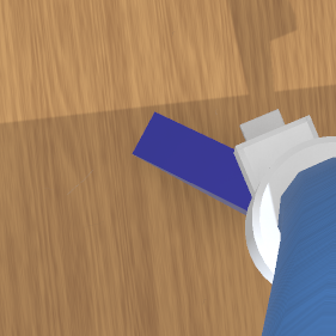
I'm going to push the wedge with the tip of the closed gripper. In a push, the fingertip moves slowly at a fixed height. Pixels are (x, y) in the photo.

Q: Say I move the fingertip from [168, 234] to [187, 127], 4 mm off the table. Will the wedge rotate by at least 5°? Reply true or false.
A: true
